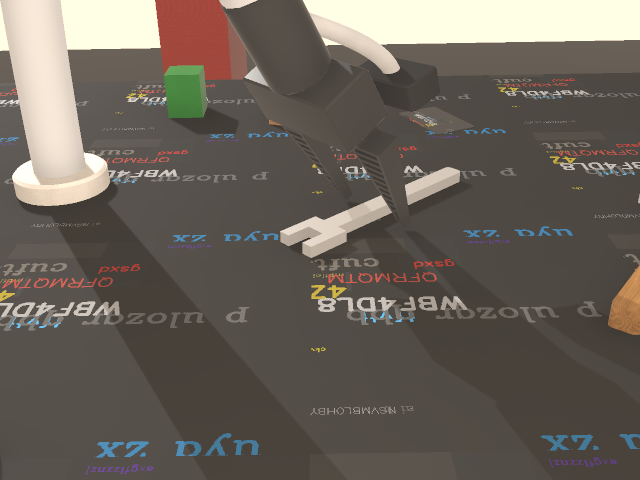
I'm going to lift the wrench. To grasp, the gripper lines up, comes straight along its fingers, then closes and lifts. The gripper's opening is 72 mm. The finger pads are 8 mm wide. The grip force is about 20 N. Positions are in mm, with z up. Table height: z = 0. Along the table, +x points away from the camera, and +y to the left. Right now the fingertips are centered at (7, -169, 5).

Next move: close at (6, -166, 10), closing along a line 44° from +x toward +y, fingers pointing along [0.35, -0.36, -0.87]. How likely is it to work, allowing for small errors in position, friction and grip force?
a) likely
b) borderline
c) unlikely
a
